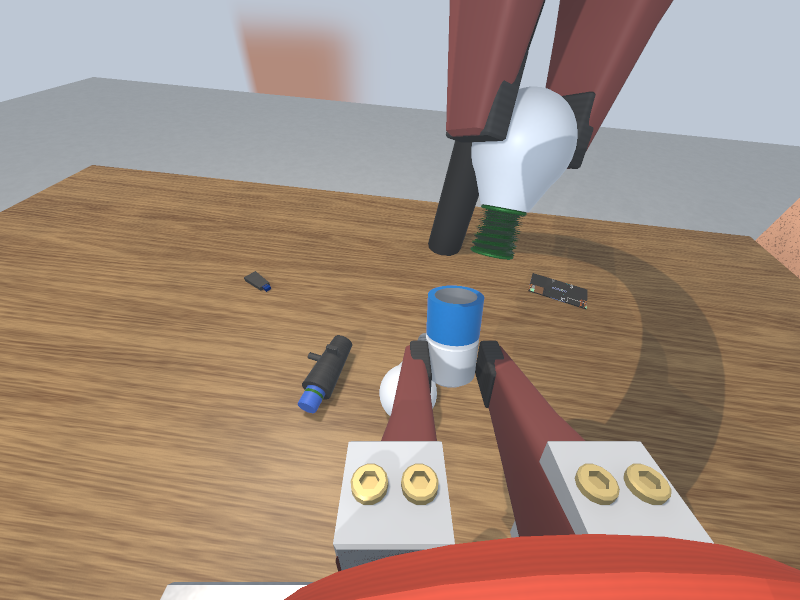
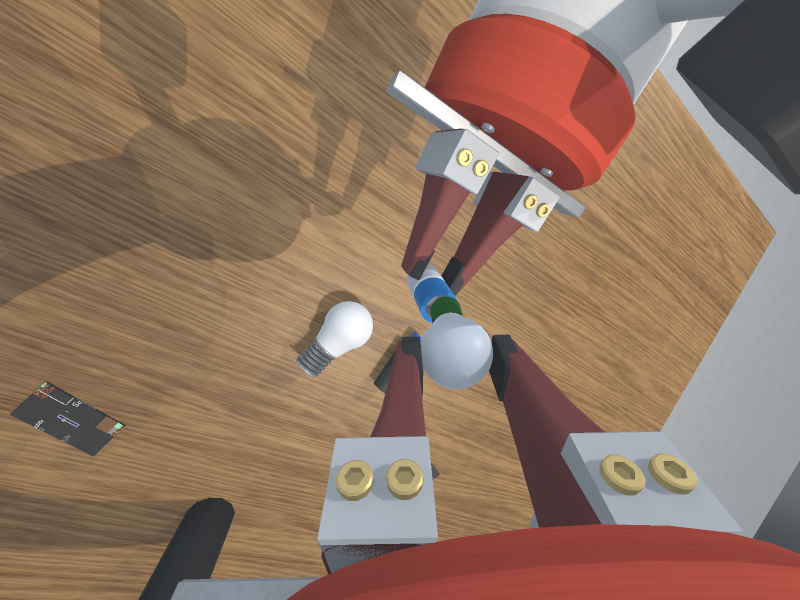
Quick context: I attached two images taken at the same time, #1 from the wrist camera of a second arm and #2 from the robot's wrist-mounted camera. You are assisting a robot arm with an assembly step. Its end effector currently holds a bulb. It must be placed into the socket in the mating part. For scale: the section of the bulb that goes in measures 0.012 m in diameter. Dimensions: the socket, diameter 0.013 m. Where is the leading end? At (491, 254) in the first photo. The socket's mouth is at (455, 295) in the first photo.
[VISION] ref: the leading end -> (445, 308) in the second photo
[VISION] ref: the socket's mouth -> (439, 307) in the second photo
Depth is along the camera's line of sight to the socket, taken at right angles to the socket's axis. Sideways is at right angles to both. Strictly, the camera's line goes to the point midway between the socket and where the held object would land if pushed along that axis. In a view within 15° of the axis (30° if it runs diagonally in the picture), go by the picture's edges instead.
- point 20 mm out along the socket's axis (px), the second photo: (454, 334)
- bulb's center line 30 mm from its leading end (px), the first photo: (526, 128)

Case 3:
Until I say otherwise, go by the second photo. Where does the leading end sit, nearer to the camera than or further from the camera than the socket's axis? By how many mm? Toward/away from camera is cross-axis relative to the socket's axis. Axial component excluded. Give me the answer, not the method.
nearer, 9.8 mm
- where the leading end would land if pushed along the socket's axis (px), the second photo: (434, 290)
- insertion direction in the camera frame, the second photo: [-0.20, -0.55, 0.81]
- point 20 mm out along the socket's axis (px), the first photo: (461, 229)
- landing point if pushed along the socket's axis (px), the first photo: (484, 304)

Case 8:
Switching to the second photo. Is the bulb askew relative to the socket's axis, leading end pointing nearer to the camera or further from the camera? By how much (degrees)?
further, 6 deg

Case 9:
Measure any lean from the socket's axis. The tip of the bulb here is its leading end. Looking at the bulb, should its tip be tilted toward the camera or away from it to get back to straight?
toward
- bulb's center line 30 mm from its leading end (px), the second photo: (457, 360)
